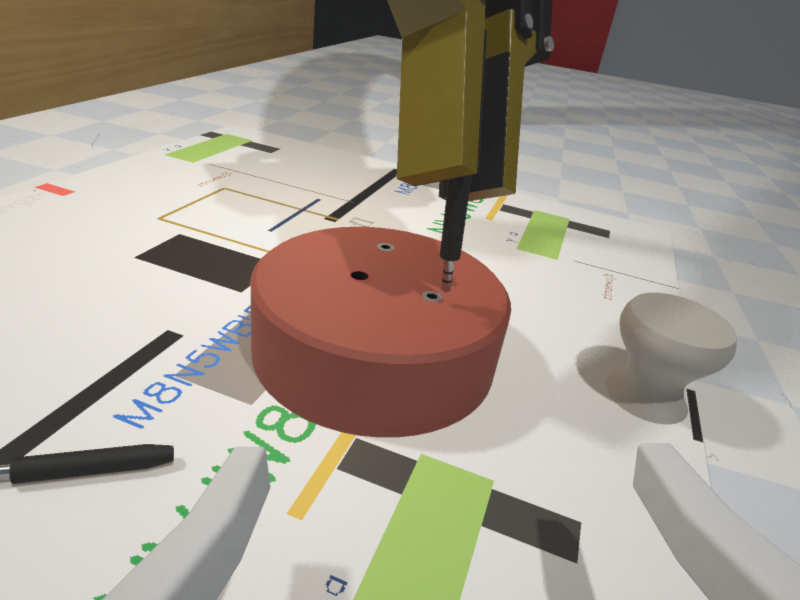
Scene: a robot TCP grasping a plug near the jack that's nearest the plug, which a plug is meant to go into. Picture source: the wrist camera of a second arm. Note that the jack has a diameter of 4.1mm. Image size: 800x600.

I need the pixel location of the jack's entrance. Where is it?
(432, 296)

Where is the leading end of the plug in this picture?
(445, 290)

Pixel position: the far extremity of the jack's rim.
(432, 293)

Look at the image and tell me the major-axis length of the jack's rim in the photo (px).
11

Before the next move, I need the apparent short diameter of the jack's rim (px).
6

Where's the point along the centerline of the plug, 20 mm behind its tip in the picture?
(452, 240)

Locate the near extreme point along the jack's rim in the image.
(431, 299)

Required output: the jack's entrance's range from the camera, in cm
20.1 cm

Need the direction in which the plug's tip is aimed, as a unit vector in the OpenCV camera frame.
[-0.06, 0.82, 0.57]

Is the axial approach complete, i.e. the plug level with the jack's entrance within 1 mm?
no

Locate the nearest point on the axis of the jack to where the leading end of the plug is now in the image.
(434, 283)

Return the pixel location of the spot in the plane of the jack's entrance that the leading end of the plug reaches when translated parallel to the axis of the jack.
(443, 303)

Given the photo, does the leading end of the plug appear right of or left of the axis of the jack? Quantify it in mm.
4.3 mm right

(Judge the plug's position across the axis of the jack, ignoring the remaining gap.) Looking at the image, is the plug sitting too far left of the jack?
No

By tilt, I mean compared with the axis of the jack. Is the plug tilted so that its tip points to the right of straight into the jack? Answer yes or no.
yes

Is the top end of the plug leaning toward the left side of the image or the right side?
Left side

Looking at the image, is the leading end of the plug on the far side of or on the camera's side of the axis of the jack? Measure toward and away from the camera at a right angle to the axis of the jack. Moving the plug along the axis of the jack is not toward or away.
camera's side

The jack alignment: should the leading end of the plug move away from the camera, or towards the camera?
away

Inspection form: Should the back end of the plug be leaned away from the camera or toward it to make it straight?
The back end should be leaned 4° away from the camera.

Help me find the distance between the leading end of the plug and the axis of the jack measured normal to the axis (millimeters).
5.8
